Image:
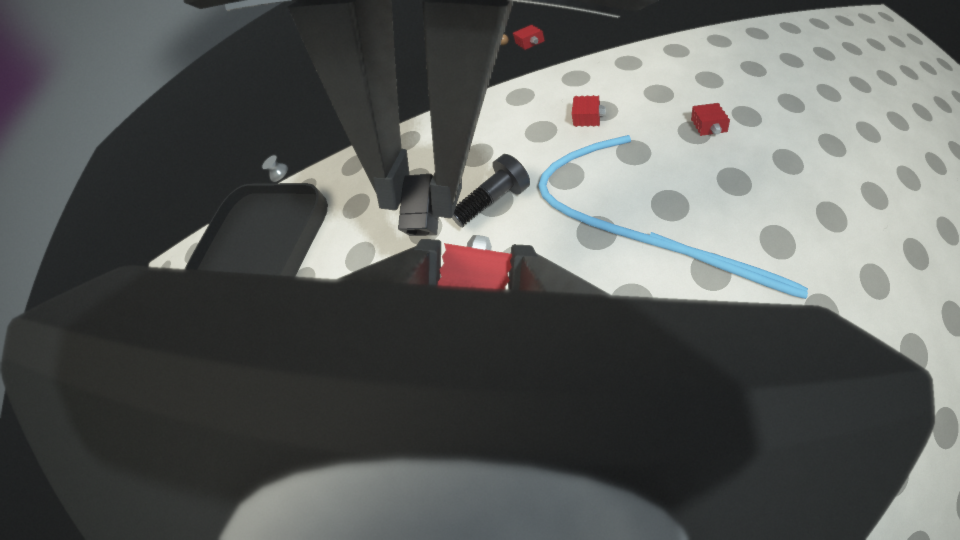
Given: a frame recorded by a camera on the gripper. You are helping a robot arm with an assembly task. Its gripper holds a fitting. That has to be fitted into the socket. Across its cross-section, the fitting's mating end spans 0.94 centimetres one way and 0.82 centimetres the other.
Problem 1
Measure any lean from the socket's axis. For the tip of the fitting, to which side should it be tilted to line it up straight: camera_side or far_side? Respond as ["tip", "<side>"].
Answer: ["tip", "far_side"]

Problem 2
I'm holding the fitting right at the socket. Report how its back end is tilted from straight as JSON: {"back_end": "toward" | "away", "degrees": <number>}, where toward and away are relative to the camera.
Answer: {"back_end": "away", "degrees": 8}

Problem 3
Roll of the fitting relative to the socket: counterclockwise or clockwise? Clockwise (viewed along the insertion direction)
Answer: Clockwise

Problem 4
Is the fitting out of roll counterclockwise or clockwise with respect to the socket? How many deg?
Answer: 18 degrees clockwise

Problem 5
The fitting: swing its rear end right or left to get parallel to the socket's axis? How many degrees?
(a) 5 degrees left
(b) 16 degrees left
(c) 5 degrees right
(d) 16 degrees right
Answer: c

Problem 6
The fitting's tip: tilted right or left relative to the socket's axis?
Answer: Right

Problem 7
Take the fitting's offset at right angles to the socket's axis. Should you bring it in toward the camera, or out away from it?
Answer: Out away from it

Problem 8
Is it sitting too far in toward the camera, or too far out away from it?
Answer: Too far in toward the camera
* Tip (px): (480, 236)
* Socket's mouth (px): (417, 232)
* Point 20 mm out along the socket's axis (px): (413, 280)
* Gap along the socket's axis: 0.4 cm
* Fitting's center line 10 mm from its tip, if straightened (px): (479, 262)
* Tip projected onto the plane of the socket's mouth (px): (481, 226)
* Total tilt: 9 degrees
